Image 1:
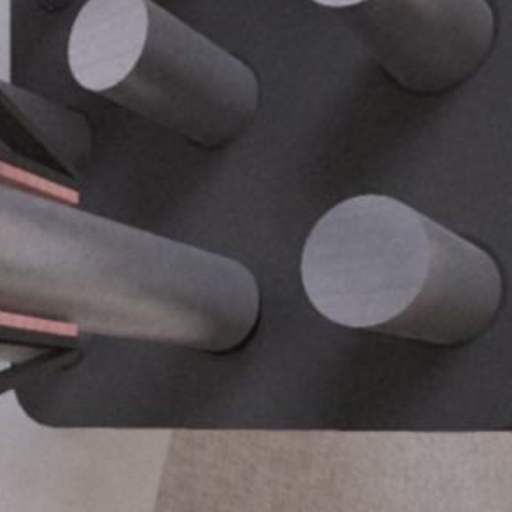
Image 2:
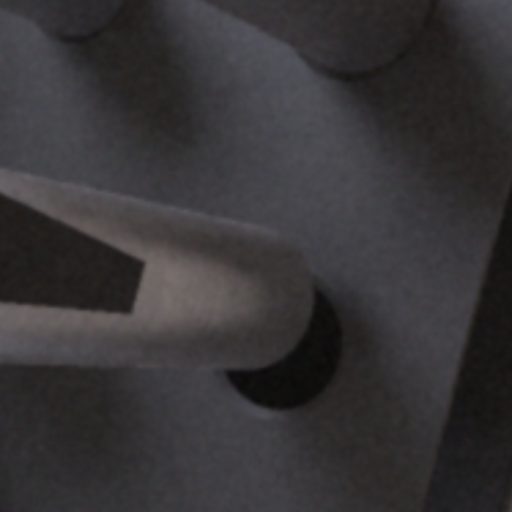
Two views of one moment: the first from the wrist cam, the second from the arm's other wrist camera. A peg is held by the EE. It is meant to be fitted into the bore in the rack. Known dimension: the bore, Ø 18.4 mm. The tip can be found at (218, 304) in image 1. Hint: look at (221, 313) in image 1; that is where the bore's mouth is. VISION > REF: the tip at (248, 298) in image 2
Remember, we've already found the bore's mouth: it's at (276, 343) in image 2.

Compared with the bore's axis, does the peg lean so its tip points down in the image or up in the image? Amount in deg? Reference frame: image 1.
1° down

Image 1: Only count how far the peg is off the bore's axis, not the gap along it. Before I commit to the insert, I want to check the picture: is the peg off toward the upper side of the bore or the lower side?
It's off toward the upper side in the picture.

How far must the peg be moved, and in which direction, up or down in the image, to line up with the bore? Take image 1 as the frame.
1.6 mm down

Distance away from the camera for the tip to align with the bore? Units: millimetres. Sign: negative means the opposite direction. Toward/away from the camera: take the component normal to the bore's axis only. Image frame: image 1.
5.3
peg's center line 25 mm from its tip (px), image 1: (141, 286)
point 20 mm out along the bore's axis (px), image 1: (166, 303)
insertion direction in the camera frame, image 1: [0.62, 0.03, 0.78]
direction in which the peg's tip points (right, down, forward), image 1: [0.62, 0.05, 0.78]
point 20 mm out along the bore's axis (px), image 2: (202, 338)
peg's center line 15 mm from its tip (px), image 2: (186, 290)
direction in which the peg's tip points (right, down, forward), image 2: [0.58, -0.03, 0.82]
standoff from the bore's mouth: 10.2 mm
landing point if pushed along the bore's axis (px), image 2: (284, 302)
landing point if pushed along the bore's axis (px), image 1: (244, 309)
